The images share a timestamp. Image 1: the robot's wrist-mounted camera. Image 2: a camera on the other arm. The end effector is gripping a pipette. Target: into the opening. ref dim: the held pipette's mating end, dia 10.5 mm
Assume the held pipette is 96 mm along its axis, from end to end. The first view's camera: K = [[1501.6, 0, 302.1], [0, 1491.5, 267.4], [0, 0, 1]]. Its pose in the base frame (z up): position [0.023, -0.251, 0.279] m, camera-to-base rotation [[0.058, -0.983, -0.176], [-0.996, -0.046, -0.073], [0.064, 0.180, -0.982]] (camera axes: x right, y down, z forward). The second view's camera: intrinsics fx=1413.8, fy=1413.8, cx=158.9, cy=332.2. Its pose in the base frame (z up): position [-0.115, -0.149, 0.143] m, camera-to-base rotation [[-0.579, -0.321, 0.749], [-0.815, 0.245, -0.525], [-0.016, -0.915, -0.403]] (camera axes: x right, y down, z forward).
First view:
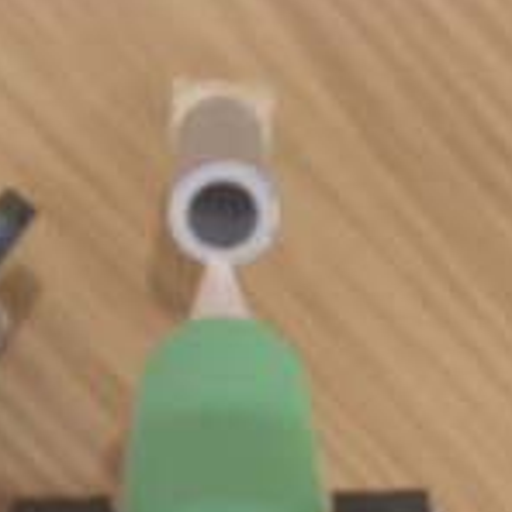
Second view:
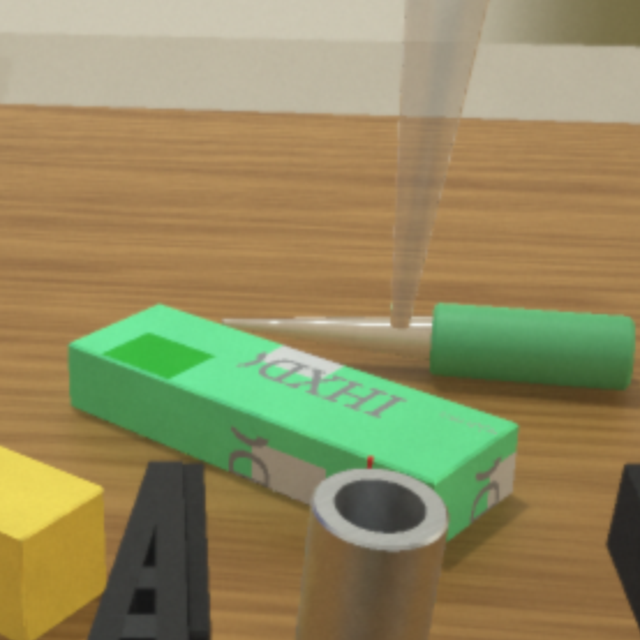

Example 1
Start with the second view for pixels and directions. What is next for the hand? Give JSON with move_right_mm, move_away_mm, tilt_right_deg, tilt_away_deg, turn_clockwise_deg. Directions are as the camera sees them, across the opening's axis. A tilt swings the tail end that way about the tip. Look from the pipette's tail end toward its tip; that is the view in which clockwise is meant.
{"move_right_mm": 0.8, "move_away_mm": 0.3, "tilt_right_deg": 0, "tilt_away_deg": 0, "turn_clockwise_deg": 0}
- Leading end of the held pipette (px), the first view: x=218, y=257
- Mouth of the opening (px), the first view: x=222, y=215
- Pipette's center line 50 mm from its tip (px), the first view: x=220, y=389
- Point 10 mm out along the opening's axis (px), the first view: x=223, y=232
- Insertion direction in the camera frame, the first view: [-0.06, -0.28, 0.96]
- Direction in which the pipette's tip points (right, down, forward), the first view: [-0.06, -0.28, 0.96]
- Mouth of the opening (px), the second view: x=380, y=505
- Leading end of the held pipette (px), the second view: x=399, y=325
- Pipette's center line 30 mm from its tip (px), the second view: x=436, y=65
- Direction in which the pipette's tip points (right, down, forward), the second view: [-0.04, 0.88, 0.48]
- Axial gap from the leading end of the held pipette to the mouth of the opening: 24.7 mm
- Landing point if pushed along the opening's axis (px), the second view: x=373, y=506
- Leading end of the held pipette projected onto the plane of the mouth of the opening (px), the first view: x=217, y=212
